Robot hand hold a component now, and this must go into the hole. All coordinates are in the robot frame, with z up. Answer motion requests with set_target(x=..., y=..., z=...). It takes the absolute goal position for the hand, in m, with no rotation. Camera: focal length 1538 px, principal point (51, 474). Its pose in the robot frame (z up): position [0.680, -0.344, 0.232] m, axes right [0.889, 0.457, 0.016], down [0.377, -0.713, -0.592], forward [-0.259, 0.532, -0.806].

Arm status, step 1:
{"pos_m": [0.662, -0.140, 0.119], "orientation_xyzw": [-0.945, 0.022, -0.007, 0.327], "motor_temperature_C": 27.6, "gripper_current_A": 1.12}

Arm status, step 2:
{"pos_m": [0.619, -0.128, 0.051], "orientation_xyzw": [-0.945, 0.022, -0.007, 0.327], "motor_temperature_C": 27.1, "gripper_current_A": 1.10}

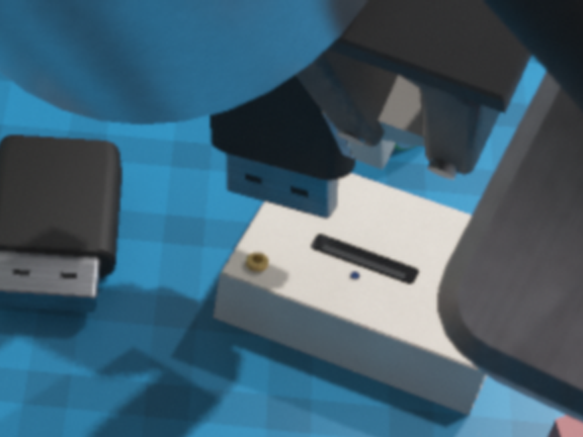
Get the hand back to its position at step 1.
set_target(x=0.662, y=-0.140, z=0.119)

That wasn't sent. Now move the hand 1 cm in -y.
set_target(x=0.619, y=-0.138, z=0.051)

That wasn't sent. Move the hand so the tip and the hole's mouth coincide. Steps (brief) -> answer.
Now at [0.619, -0.128, 0.051]
Move by [0.017, 0.006, -0.014]
x: 0.619 + 0.017 = 0.636
y: -0.128 + 0.006 = -0.122
z: 0.051 - 0.014 = 0.037
Answer: set_target(x=0.636, y=-0.122, z=0.037)
